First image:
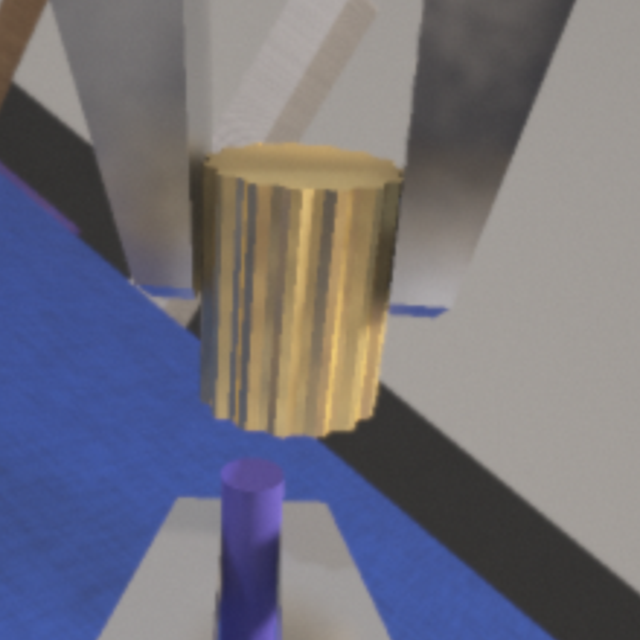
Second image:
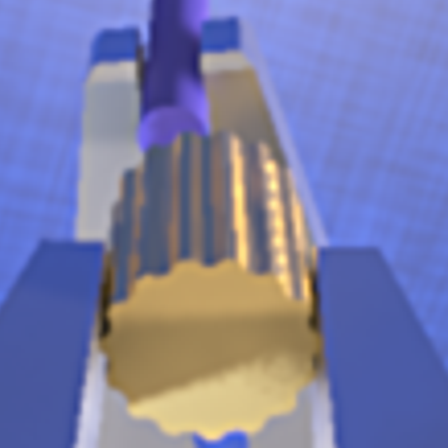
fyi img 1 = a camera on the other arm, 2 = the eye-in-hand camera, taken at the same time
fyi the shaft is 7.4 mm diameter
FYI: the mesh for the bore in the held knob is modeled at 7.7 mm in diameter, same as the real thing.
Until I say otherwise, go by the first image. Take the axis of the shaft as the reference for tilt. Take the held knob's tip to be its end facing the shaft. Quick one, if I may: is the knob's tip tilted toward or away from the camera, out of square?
Toward
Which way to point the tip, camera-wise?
Away from the camera.
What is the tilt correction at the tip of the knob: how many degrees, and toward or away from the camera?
2° away from the camera
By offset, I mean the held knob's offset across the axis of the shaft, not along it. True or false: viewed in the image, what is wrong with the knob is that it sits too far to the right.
True
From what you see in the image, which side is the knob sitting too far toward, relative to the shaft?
The right
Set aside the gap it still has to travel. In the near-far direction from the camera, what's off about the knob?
It's too near the camera.
